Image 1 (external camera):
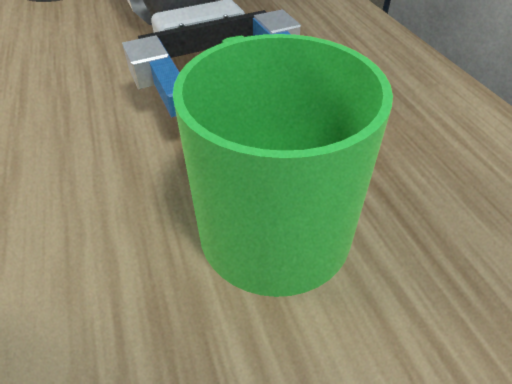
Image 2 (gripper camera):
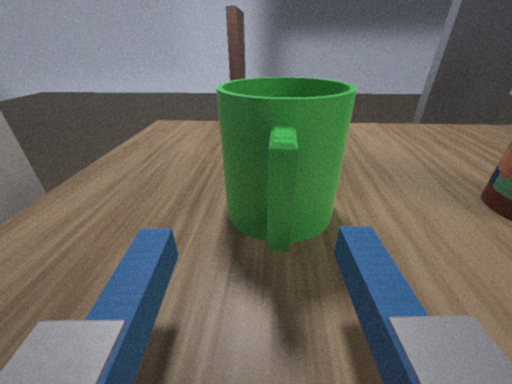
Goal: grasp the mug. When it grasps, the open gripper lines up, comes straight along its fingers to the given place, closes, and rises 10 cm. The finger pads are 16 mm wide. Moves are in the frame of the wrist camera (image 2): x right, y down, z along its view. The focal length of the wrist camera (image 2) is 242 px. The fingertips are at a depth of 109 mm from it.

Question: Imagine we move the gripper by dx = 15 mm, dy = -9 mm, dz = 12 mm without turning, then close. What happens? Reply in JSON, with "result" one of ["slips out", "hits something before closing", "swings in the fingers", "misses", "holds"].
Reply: {"result": "holds"}

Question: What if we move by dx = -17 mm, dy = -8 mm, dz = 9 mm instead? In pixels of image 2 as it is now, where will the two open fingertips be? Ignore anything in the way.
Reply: [148, 220] and [295, 218]

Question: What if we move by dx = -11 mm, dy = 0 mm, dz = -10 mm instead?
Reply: [142, 245] and [316, 243]

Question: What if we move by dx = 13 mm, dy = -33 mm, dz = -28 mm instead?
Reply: [186, 157] and [401, 155]

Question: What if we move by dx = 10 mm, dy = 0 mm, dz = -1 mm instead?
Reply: [196, 241] and [358, 239]

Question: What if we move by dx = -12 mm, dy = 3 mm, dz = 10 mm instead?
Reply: [158, 242] and [304, 240]

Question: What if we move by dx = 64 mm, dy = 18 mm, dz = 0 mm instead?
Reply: [318, 279] and [477, 278]

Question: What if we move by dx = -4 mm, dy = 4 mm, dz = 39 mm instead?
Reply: [190, 234] and [308, 232]
